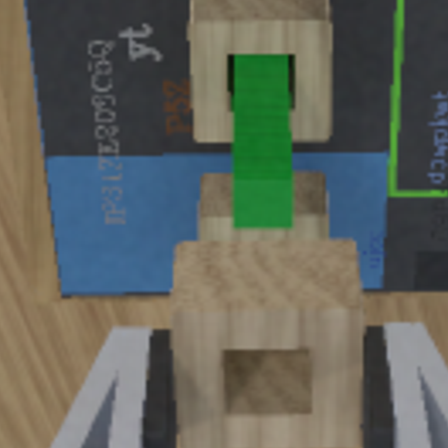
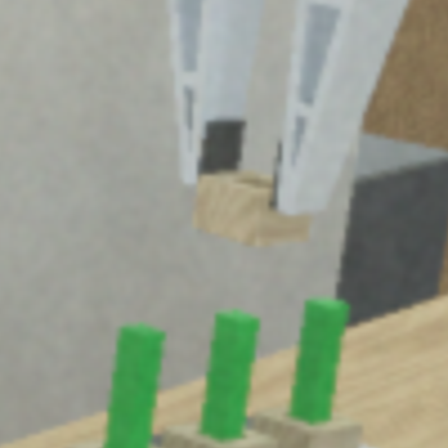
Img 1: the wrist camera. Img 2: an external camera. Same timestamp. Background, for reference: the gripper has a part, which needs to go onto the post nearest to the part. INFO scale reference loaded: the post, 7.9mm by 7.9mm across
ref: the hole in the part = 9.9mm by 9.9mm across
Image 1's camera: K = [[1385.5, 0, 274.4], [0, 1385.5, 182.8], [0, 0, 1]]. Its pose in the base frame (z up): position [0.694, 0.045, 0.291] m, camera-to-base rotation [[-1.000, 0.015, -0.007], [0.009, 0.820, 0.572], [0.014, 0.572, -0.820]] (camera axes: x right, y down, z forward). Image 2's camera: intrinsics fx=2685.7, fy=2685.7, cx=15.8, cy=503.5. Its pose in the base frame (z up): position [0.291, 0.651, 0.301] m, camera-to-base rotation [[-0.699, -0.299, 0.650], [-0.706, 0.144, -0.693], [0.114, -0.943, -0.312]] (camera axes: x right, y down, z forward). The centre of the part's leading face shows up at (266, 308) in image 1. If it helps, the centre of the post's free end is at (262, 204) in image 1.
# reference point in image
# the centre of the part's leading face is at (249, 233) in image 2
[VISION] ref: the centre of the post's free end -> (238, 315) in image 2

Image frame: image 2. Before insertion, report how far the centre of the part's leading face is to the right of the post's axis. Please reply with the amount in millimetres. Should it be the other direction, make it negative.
0
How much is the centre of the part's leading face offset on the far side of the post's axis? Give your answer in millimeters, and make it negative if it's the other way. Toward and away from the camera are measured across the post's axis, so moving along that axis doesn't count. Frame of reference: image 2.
-1
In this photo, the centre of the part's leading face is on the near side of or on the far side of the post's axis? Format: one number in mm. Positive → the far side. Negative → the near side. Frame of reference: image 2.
-1
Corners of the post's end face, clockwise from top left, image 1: (231, 179), (293, 178), (293, 228), (233, 229)
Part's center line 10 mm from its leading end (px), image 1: (268, 366)
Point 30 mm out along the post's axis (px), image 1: (264, 360)
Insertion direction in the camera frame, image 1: [-0.01, -0.57, 0.82]
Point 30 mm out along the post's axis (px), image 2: (255, 195)
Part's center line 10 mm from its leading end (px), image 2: (255, 193)
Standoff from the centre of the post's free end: 20 mm
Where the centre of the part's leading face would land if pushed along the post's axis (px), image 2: (238, 315)
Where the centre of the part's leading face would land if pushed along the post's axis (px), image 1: (265, 206)
